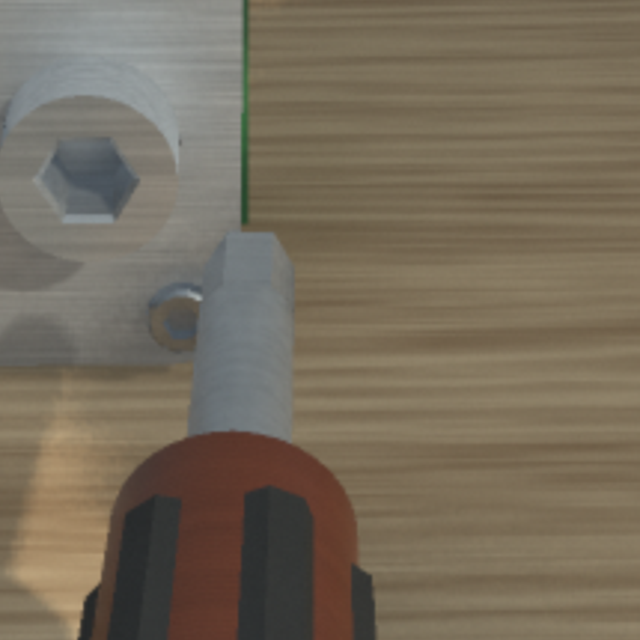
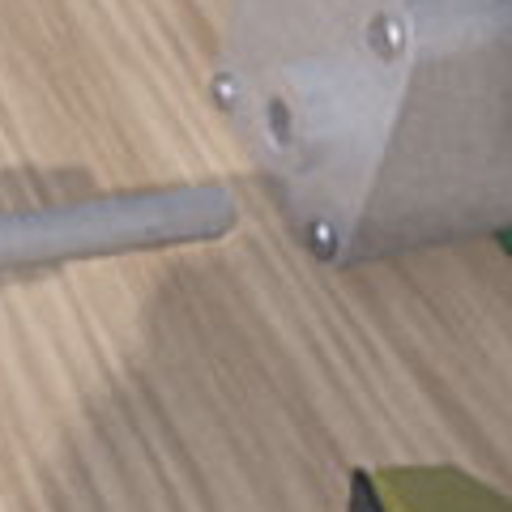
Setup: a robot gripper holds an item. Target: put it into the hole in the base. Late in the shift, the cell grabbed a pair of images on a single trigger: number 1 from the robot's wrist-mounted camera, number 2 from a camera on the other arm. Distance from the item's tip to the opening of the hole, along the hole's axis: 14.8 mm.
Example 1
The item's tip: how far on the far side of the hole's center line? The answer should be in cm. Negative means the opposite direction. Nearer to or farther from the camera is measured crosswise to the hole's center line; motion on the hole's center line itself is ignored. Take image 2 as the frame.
-0.9
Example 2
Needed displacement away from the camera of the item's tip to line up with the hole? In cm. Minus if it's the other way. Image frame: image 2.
0.9
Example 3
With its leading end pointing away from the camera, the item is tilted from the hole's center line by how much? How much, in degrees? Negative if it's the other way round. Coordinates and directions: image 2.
-1
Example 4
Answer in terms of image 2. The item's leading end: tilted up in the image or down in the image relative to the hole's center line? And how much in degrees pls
Down, 3 degrees
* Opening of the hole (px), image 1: (86, 180)
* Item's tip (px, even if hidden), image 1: (249, 265)
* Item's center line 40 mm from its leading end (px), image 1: (232, 546)
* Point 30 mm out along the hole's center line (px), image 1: (67, 354)
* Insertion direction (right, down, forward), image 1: [-0.01, -0.51, 0.86]
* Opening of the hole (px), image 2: (276, 122)
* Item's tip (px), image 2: (223, 211)
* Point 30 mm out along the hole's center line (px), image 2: (79, 157)
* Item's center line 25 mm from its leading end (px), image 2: (42, 237)
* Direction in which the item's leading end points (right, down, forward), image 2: [0.95, -0.10, 0.31]
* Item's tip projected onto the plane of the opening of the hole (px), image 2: (320, 191)
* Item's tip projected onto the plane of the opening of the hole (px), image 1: (246, 185)
